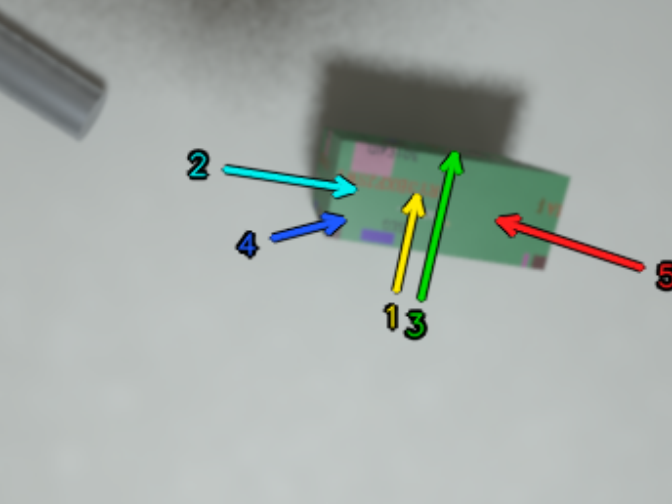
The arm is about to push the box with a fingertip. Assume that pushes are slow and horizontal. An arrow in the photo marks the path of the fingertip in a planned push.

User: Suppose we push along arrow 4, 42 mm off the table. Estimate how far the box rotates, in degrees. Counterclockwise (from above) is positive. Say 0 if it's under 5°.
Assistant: 0
